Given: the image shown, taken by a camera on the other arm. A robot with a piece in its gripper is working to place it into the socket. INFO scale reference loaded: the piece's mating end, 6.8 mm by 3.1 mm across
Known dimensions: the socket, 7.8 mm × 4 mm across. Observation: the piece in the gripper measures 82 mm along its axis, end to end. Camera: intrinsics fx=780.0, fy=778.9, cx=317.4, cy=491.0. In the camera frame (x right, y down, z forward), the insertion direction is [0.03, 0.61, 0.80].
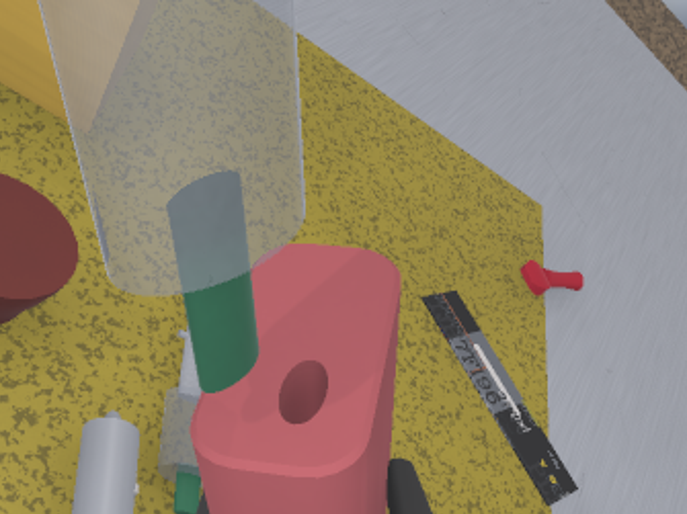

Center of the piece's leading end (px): [230, 370]
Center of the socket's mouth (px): [303, 391]
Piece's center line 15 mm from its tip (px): [202, 179]
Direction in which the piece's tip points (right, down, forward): [0.04, 0.70, 0.71]
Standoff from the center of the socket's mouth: 5.4 mm
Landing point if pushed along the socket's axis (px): [238, 417]

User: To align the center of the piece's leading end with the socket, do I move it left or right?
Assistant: Right

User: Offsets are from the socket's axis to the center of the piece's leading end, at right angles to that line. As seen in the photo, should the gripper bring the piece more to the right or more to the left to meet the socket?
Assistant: It should bring it more to the right.

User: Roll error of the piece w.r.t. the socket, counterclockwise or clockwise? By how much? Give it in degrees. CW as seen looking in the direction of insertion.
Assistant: 20 degrees clockwise

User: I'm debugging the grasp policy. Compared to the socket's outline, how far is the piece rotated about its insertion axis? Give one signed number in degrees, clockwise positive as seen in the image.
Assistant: 20°

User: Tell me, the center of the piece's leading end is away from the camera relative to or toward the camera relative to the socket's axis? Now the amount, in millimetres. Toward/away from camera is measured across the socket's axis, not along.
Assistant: 2.2 mm toward

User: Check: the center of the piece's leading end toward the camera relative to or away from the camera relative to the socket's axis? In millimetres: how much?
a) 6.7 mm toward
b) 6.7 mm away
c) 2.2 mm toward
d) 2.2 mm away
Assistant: c

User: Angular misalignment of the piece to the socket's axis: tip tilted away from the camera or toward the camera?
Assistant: Toward

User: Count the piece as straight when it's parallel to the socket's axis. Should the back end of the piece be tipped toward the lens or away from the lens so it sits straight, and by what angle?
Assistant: Toward the lens, 7°
